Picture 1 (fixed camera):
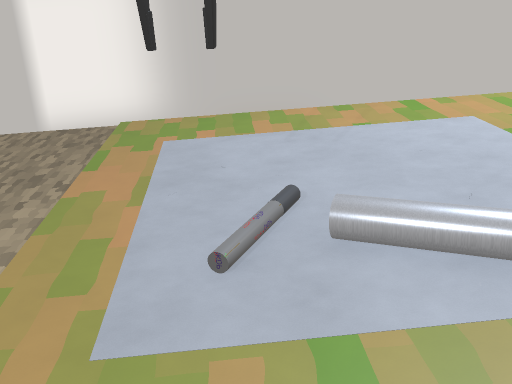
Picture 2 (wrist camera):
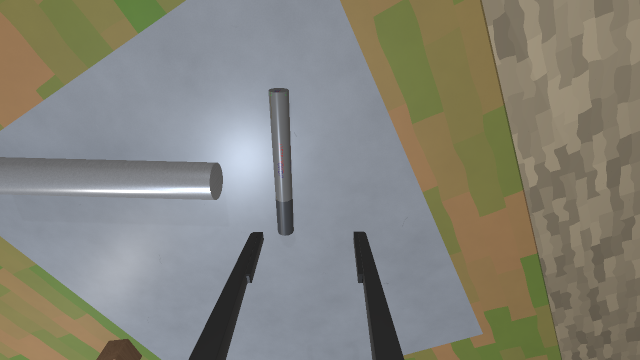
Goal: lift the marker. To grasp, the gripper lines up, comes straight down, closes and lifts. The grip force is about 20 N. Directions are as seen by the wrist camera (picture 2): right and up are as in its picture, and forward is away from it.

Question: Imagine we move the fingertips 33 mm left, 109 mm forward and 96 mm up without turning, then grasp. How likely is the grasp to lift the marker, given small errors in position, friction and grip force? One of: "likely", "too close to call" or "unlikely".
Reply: likely

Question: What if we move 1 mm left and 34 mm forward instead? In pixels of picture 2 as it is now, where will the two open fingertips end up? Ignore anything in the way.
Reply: [272, 224] and [344, 223]

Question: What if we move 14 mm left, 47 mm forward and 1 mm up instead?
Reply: [254, 219] and [320, 218]
